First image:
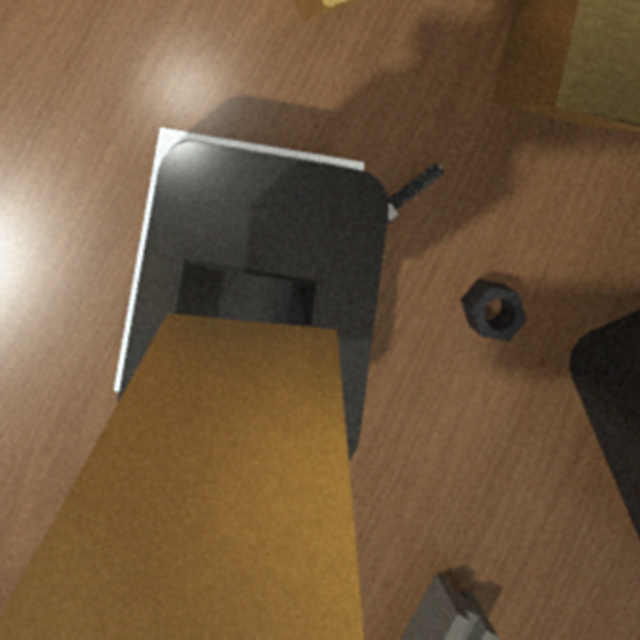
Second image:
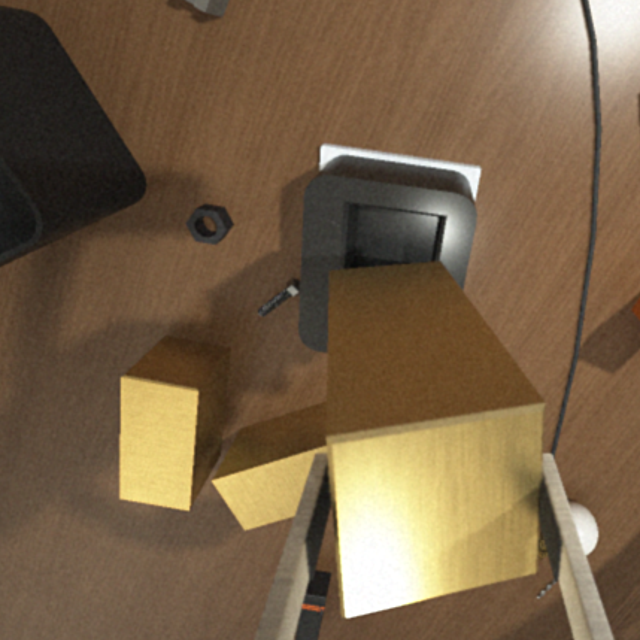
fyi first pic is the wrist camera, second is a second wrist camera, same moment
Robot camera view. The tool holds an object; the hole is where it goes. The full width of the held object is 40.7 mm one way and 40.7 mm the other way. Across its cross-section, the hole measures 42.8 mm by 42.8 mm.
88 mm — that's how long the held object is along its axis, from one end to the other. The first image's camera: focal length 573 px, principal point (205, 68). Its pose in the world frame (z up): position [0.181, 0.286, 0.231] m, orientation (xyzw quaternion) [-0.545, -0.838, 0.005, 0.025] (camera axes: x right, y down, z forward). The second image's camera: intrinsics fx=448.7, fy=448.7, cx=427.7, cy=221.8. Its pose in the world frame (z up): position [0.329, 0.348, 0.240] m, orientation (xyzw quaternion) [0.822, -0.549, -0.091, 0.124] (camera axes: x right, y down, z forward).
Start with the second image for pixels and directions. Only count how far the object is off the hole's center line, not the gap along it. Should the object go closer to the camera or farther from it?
Closer
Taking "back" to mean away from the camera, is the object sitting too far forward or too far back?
too far back
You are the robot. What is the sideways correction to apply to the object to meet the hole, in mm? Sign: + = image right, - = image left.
-4.5 mm
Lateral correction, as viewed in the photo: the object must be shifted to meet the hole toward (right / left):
Left
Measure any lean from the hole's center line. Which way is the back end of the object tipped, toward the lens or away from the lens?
Toward the lens
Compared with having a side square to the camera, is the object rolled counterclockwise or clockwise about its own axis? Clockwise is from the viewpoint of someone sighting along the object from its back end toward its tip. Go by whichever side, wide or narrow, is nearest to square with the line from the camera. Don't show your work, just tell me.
Clockwise
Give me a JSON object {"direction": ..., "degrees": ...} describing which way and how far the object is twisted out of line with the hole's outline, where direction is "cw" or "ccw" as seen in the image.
{"direction": "ccw", "degrees": 8}
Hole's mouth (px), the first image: (243, 344)
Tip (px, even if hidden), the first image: (249, 402)
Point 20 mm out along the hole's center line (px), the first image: (251, 369)
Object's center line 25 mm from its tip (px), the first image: (235, 477)
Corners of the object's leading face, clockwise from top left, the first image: (172, 315), (332, 331), (329, 492), (171, 468)
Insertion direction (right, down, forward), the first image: [-0.05, 0.11, 0.99]
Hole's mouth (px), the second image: (390, 254)
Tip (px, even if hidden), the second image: (388, 316)
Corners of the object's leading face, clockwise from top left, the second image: (332, 272), (437, 262), (439, 356), (339, 368)
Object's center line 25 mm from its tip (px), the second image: (397, 349)
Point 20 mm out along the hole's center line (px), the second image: (385, 275)
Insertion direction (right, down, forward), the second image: [0.02, -0.37, 0.93]
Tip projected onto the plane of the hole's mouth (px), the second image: (398, 260)
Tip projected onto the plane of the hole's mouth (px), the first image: (231, 334)
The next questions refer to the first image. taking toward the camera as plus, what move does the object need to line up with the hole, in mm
-4.0 mm
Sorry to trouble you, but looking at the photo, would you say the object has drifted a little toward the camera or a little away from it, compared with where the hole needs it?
toward
